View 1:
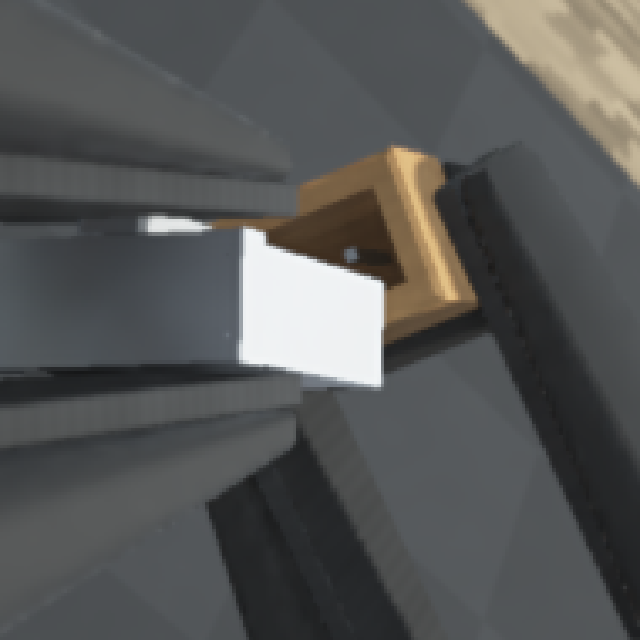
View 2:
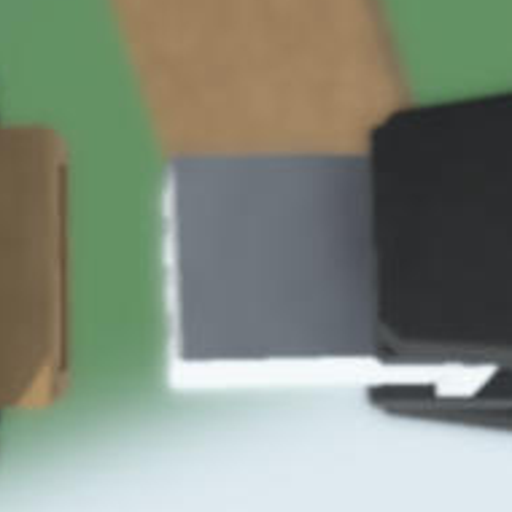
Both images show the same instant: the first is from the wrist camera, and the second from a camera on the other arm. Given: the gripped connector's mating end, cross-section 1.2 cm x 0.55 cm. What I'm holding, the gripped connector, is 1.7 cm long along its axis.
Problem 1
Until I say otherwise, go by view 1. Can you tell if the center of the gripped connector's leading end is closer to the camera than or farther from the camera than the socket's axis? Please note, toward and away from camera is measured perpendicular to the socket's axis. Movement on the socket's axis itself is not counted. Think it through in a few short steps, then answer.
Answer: View 1: leading end at (279, 338), socket at (294, 273)
View 2: leading end at (168, 272), socket at (63, 265)
Let g be the gap along the axis, d the offset away from view 1's camera, and s the offset downward in view 1
s ≈ 3.6 mm
In view 1 it looks 0.5 mm out along the axis: 0.4 g + 0.92 d - 0.03 s = 0.5
In view 2 it looks 5.9 mm out along the axis: 1.0 g + 0.04 d - 0.08 s = 5.9
Solving: g = 6.3 mm, d = -2.1 mm
Answer: Closer

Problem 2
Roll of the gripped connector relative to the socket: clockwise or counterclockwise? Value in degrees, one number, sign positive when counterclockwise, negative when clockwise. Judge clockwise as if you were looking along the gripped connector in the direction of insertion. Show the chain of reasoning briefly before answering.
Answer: Across its leading end, its midline runs from (278, 390) to (280, 287)
Matched to the socket, that would run from (293, 386) to (265, 291)
So it's rolled about 19° clockwise
Answer: -19

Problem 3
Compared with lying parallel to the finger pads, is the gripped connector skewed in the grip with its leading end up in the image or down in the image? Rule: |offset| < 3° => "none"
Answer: Down

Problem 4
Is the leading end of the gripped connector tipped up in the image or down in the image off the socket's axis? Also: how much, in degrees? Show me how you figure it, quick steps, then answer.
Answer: Leading end at (279, 338)
10 mm back along its center line: (188, 318)
If it were straight, that would be at (195, 338)
The difference has a component of 19.8 px up in the image
At about 20.49 px/mm, that's 19.8 / 20.49 = 1.0 mm
Its tail end leans asin(1.0 / 10) = 6° that way, so its leading end points down in the image
Answer: Down, 6°

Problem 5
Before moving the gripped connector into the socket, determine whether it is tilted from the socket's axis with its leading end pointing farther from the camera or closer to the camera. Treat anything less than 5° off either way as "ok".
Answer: ok

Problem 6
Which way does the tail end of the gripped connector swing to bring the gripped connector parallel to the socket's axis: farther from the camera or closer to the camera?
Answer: Closer
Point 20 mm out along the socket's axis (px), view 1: (123, 259)
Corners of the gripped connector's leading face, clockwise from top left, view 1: (179, 292), (384, 283), (383, 387), (177, 393)
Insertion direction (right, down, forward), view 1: [0.22, 0.02, 0.97]
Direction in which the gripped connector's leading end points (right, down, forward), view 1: [0.26, 0.11, 0.96]
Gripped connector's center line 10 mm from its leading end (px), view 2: (344, 269)
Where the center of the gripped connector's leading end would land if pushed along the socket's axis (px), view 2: (56, 273)
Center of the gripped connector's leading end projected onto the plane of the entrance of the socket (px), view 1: (325, 339)

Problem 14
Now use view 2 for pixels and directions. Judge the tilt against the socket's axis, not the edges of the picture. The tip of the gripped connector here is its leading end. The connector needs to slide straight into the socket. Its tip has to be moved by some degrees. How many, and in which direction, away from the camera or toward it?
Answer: 6 degrees, away from the camera.

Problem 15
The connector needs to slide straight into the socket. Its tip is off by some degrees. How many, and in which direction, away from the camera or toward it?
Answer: 6 degrees, toward the camera.

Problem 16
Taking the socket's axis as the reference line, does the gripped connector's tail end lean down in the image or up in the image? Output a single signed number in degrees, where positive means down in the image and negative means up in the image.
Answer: 0
